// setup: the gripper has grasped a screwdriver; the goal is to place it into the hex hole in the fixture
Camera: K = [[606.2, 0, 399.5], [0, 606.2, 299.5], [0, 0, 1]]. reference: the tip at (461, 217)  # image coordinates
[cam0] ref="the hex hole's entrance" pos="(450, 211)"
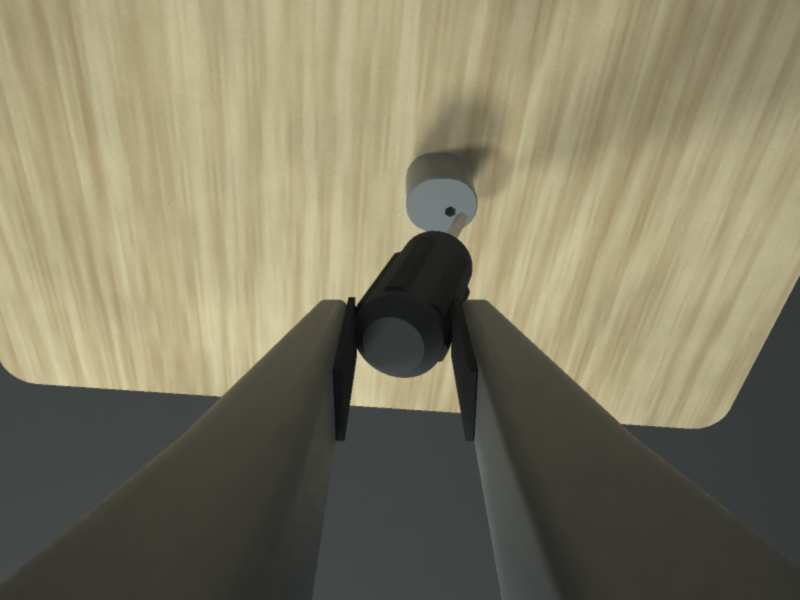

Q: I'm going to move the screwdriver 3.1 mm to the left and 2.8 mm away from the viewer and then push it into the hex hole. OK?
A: No. Tilt the screwdriver's rear end 13 deg to the right and 10 deg away from the viewer, pivoting on its tip. Then make that move, and push it straight in.

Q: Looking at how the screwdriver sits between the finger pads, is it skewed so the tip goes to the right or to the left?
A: right
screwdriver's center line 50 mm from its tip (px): (425, 285)
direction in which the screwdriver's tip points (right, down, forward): [0.25, -0.42, 0.87]
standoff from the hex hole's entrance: 11.5 mm
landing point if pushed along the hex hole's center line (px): (458, 201)
